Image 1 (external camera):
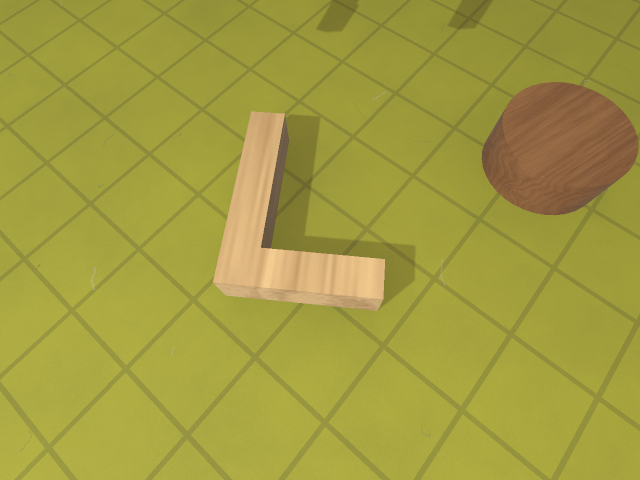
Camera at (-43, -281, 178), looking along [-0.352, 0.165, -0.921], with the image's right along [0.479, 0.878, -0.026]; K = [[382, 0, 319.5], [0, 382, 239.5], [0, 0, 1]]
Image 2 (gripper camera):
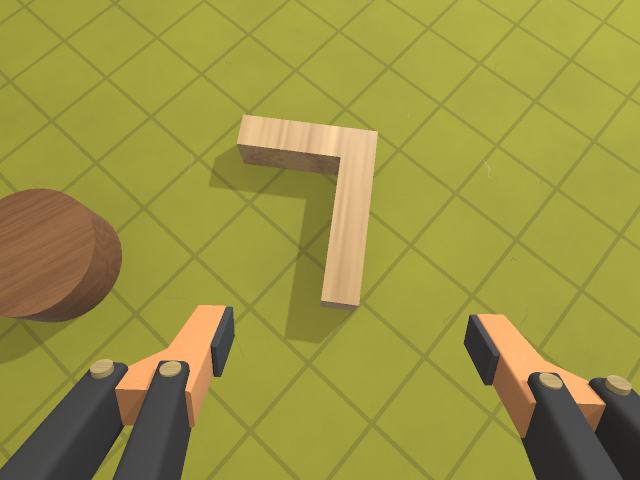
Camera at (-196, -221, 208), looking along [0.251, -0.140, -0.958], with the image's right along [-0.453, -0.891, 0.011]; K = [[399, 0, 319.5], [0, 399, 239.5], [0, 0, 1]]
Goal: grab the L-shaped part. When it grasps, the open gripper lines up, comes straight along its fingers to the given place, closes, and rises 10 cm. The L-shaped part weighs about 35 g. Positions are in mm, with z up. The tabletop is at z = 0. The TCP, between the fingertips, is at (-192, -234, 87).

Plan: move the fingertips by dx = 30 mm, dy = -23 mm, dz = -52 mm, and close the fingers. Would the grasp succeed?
No.

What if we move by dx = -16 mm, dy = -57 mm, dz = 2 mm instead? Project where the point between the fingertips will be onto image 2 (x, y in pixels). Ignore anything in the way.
(540, 284)

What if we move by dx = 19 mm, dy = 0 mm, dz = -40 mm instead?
(320, 291)

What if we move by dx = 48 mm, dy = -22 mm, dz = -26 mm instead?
(335, 194)
